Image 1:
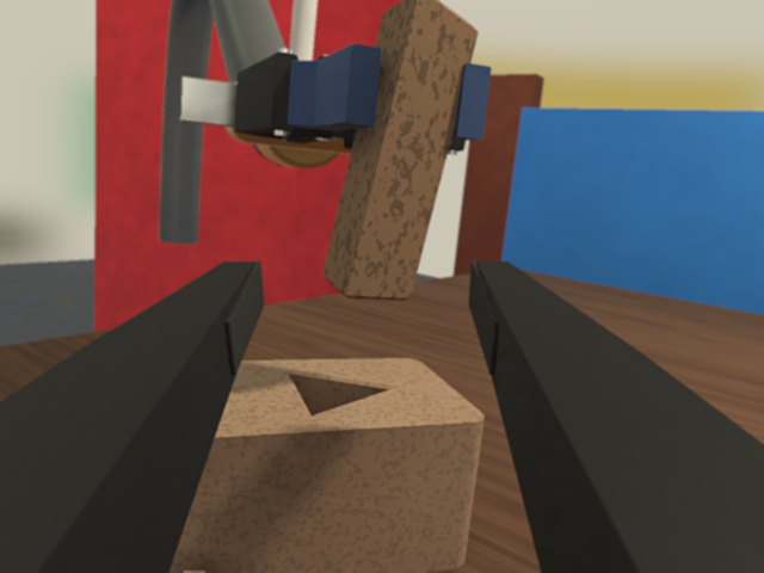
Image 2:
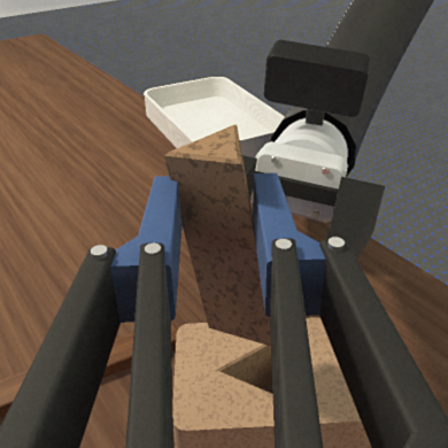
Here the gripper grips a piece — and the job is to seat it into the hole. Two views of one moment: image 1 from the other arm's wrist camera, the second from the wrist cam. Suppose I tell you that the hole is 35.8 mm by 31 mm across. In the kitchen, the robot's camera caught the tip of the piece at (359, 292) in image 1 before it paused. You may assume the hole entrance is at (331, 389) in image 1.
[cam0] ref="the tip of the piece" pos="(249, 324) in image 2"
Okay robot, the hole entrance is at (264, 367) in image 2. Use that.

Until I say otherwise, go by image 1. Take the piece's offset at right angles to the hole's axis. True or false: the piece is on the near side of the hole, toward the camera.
False
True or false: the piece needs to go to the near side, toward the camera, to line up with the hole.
True
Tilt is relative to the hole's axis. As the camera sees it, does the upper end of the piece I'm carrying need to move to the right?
No
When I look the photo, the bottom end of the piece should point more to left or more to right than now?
right
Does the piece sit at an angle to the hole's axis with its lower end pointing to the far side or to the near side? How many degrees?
2 deg to the near side
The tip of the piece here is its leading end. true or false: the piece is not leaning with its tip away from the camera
true
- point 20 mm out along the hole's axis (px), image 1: (336, 328)
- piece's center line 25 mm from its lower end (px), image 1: (378, 214)
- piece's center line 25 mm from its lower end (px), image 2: (241, 280)
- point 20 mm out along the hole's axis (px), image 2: (265, 337)
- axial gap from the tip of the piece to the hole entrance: 31 mm
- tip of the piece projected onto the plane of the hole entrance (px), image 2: (249, 372)
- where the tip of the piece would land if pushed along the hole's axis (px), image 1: (350, 385)
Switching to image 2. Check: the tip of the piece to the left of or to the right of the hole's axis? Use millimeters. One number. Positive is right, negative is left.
-7
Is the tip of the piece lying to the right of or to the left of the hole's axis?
left
